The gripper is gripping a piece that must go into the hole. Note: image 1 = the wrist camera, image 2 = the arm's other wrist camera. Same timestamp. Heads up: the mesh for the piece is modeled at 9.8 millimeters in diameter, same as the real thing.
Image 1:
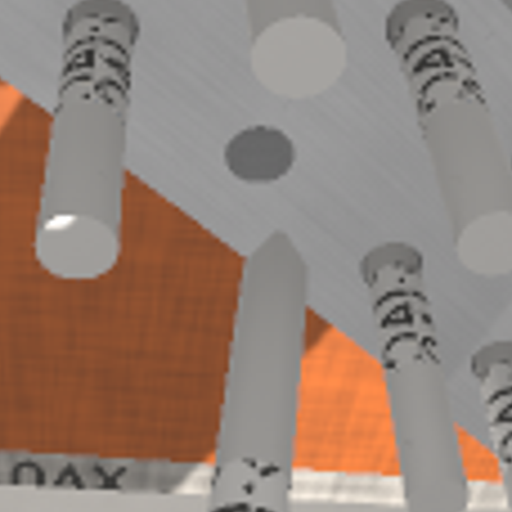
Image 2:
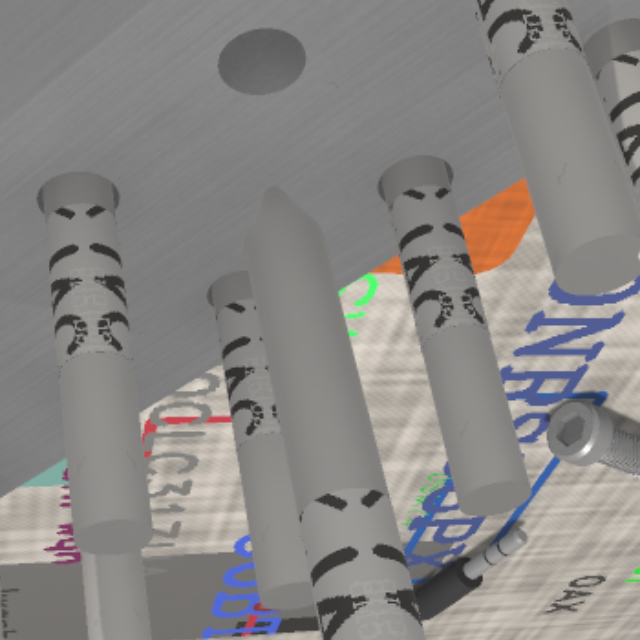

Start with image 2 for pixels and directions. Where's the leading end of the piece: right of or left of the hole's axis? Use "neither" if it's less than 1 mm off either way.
left
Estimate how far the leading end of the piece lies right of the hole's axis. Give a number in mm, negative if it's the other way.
-2
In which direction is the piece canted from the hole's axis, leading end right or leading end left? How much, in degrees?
1° left
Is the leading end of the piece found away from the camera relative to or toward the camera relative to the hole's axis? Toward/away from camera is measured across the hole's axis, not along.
away
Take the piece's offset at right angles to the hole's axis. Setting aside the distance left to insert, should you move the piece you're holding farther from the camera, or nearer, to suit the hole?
Nearer
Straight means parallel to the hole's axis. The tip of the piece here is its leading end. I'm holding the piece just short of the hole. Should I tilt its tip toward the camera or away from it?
Toward the camera.
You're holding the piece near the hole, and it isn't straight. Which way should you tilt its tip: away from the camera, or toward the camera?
toward
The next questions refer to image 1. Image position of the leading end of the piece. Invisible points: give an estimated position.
(279, 236)
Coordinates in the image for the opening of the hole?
(259, 155)
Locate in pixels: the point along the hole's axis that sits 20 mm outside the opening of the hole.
(266, 228)
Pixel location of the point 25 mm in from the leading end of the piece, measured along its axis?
(267, 349)
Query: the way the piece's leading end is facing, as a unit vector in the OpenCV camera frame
[0.13, -0.77, 0.63]
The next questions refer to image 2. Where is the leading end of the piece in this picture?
(273, 194)
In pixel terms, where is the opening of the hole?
(262, 62)
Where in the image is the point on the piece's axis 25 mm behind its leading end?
(306, 343)
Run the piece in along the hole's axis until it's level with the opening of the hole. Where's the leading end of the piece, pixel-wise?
(250, 74)
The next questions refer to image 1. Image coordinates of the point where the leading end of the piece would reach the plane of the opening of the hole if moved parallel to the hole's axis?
(271, 161)
